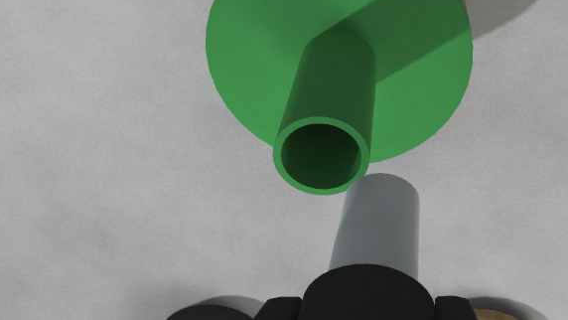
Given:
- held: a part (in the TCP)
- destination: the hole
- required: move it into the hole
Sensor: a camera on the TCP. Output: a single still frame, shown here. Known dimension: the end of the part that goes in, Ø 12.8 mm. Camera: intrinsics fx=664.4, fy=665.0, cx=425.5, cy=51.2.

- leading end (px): (382, 202)
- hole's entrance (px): (321, 157)
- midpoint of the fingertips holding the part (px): (368, 309)
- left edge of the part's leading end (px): (345, 197)
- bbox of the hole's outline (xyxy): [280, 123, 361, 189]
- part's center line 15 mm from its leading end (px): (373, 276)
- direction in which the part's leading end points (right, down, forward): [0.03, -0.50, 0.87]
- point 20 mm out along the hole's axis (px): (304, 244)
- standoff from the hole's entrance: 5.5 mm
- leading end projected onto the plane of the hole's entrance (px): (383, 180)
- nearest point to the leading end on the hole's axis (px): (317, 178)
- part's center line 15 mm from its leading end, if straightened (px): (378, 272)

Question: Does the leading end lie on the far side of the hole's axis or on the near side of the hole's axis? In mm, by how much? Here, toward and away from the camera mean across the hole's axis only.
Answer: 3.4 mm to the far side

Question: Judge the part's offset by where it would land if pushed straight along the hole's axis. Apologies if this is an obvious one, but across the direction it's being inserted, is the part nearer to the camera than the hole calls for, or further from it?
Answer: further

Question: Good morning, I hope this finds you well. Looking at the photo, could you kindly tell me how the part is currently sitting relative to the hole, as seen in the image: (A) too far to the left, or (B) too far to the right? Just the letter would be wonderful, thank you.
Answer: B

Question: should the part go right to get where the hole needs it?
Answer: no

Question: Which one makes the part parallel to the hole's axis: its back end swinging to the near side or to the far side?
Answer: near side

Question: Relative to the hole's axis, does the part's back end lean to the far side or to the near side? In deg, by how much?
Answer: 3.2° to the far side

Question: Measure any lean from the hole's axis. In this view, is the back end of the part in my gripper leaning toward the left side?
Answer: Yes

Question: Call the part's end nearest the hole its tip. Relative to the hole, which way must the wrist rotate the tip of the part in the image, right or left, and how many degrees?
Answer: Left, 2.7 degrees
